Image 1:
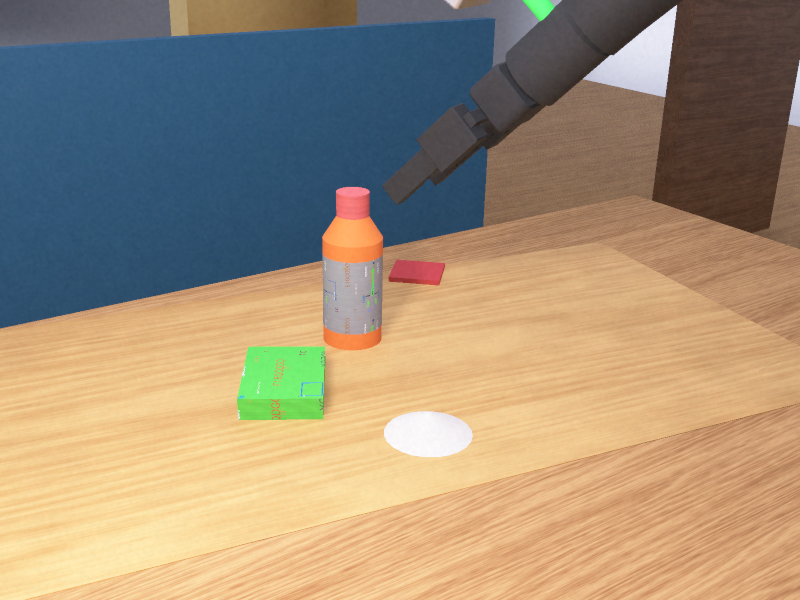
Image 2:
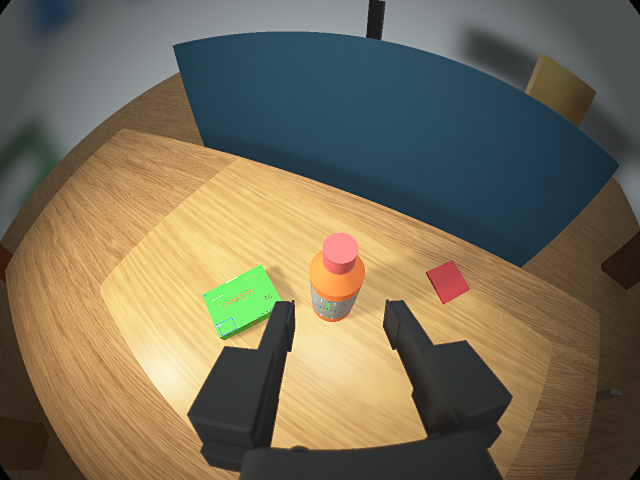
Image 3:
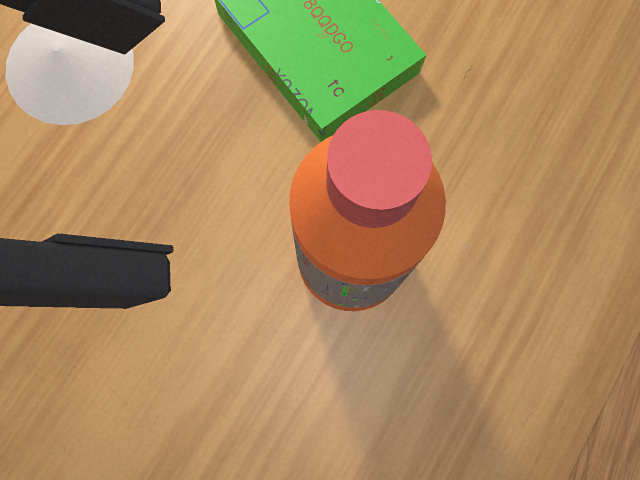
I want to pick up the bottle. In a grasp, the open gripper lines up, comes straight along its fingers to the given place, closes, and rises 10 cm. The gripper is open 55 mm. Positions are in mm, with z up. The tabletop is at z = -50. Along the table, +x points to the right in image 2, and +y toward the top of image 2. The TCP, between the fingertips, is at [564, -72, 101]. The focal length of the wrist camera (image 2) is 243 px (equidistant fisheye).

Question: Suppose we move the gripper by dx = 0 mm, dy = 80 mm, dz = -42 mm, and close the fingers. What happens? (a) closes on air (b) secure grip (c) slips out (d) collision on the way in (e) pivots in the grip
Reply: b
